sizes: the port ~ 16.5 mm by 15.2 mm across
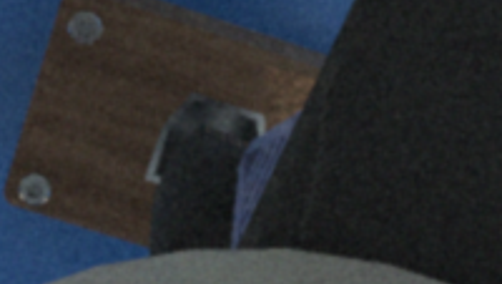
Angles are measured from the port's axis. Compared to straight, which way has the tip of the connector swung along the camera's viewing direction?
Toward the camera
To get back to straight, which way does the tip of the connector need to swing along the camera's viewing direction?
Away from the camera
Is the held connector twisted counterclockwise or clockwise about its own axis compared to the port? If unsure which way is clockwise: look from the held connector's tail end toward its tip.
clockwise
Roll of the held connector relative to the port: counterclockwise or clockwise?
clockwise
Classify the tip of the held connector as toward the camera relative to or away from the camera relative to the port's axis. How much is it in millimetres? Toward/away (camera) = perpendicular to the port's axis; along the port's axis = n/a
away, 0.8 mm
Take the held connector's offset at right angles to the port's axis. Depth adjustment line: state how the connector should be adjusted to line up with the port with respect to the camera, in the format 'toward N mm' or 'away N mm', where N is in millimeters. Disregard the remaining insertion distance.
toward 0.8 mm
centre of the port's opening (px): (211, 149)
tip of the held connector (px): (215, 174)
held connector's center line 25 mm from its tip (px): (223, 246)
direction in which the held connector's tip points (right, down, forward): [0.00, -0.29, 0.96]
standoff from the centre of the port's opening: 10.8 mm
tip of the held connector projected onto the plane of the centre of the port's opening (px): (213, 154)
